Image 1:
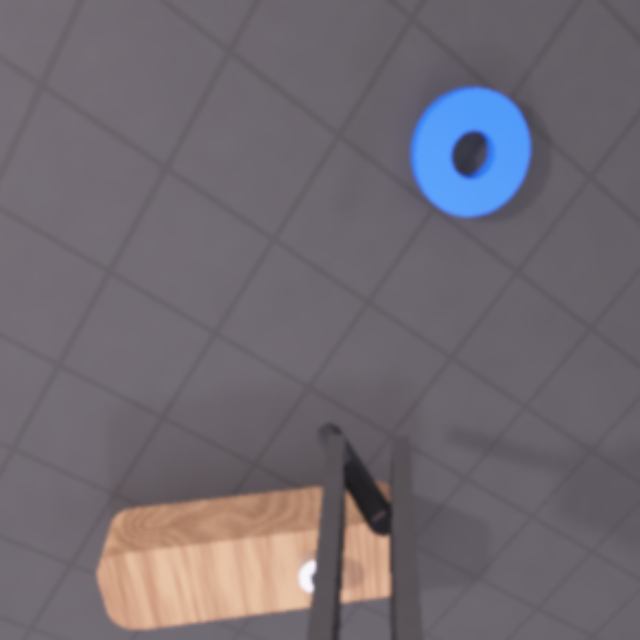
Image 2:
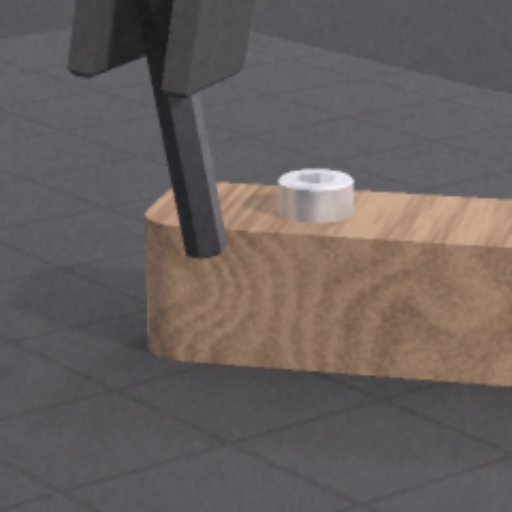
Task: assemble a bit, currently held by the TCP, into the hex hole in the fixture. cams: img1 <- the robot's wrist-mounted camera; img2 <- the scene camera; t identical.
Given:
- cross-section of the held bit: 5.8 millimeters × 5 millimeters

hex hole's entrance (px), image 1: (320, 578)
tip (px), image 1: (327, 433)
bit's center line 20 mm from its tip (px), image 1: (350, 469)
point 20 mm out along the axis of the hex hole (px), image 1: (327, 631)
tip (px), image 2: (207, 252)
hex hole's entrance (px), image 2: (315, 178)
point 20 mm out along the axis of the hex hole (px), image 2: (316, 44)
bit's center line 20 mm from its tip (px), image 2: (178, 105)
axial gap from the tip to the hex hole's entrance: 1 mm
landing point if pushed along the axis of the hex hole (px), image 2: (207, 256)
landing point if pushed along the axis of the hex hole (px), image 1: (327, 431)
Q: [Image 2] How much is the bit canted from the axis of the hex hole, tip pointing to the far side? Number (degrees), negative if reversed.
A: 1
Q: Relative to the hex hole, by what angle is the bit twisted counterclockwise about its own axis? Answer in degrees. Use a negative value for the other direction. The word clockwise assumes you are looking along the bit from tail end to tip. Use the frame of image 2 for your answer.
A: -4
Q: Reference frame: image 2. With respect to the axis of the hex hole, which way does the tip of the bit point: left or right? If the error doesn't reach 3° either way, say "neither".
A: right
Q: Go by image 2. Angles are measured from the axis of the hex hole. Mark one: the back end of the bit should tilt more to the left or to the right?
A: right
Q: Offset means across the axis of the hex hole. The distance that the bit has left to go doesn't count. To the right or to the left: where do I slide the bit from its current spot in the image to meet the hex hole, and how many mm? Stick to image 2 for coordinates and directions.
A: To the right, 15 mm
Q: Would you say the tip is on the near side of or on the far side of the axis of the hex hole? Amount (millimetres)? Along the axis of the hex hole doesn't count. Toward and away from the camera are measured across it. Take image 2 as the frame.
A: 40 mm to the near side
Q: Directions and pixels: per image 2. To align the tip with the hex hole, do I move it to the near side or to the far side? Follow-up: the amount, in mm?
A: 40 mm to the far side
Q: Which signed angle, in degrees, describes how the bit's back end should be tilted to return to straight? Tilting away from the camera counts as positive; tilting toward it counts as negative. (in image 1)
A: +3°
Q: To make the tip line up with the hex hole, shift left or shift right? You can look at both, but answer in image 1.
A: left
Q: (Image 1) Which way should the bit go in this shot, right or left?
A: It should go left.
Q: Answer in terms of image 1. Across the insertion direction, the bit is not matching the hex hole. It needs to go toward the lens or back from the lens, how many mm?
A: Back from the lens, 43 mm.
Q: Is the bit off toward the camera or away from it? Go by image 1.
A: toward
